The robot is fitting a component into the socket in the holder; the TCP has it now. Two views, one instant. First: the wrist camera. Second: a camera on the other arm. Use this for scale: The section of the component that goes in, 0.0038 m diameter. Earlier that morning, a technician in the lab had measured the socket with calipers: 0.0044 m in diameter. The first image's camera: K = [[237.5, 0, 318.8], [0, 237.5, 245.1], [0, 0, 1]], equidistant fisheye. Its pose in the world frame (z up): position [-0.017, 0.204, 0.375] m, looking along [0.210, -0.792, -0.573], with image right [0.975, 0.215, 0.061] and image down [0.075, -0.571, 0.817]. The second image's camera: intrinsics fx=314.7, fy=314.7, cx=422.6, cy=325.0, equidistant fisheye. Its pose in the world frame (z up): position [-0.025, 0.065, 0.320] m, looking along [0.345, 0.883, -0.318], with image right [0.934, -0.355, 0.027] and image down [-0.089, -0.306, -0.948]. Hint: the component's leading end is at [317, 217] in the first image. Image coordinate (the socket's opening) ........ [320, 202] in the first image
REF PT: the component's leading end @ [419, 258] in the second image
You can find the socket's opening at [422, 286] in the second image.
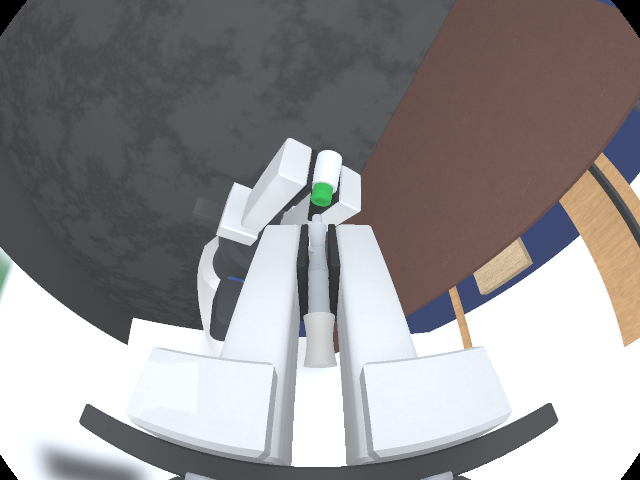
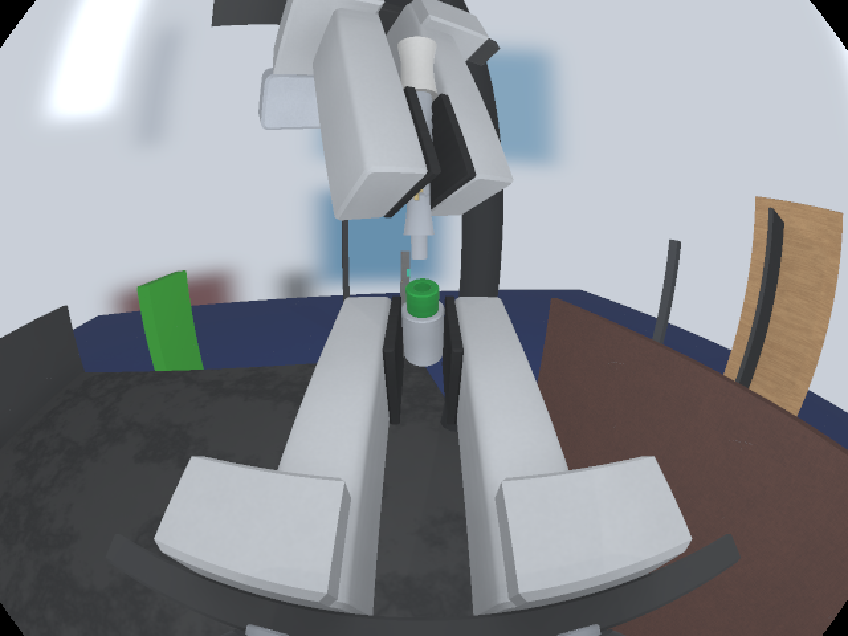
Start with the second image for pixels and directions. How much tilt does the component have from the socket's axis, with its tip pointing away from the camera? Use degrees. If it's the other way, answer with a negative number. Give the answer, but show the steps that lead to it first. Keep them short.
If it were straight, the component would be seen about 61° from end-on
It's seen about 83° from end-on
Its rear end leans 83 - 61 = 22° farther from the camera, so its tip points closer to the camera
Answer: -22

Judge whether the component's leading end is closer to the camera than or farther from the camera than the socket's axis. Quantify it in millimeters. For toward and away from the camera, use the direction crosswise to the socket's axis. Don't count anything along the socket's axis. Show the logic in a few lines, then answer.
The second image: tip at [419, 258], socket at [422, 286]
The first image: tip at [317, 217], socket at [320, 202]
Let g be the gap along the axis, d the offset away from the second image's camera, and s the offset to the right in the second image
s ≈ -0.6 mm
In the second image it looks 6.8 mm out along the axis: 0.83 g + 0.56 d = 6.8
In the first image it looks 6.1 mm out along the axis: 0.89 g - 0.42 d + 0.2 s = 6.1
Solving: g = 7.5 mm, d = 1.1 mm
Answer: farther, 1.1 mm
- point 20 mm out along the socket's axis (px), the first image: [310, 247]
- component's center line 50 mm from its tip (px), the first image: [319, 346]
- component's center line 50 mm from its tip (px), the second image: [417, 65]
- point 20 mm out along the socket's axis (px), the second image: [420, 211]
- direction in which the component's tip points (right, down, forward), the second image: [0.01, 0.94, 0.33]
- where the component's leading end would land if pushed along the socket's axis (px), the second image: [419, 284]
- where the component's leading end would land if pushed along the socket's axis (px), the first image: [320, 200]

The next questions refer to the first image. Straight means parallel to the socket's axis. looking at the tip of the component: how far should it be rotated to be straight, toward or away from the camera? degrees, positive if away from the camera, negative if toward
-19°

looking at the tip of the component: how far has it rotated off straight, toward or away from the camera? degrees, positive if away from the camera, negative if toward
+19°
